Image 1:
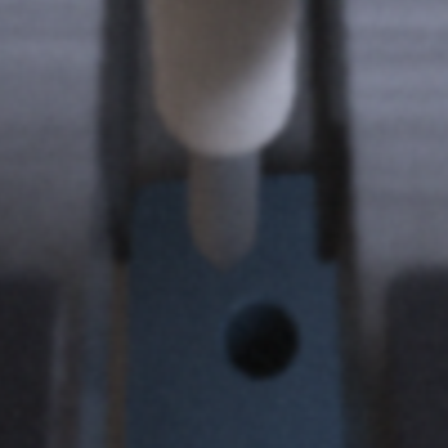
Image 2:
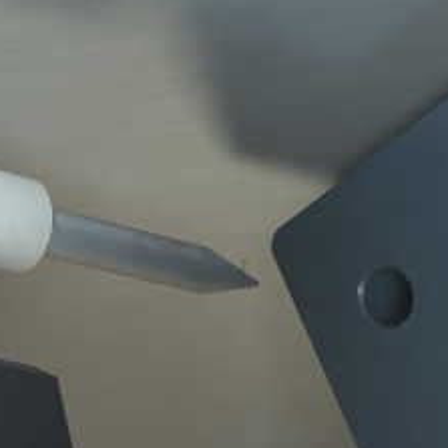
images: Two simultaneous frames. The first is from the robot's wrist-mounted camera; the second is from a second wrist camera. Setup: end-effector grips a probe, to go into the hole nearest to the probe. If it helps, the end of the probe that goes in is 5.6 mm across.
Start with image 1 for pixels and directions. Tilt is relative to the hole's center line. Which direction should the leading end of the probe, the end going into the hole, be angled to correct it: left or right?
right

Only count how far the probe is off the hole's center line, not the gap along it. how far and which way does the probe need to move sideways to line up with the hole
2.8 mm right

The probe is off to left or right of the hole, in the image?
Left

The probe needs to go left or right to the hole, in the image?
Right
